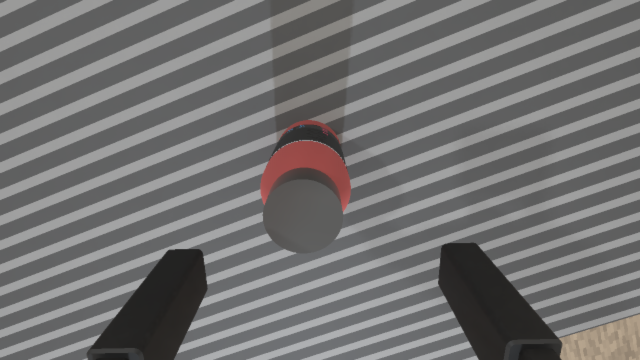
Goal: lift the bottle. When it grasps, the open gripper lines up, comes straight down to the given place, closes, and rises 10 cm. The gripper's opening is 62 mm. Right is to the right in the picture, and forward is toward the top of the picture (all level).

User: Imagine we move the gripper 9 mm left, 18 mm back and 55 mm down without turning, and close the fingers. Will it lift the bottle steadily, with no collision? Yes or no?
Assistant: No

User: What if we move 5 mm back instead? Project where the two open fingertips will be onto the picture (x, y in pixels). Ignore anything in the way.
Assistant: (207, 287) and (437, 282)

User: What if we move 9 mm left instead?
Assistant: (171, 270) and (404, 265)

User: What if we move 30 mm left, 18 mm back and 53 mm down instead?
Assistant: (173, 238) and (322, 235)

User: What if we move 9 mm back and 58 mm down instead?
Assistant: (247, 215) and (394, 212)
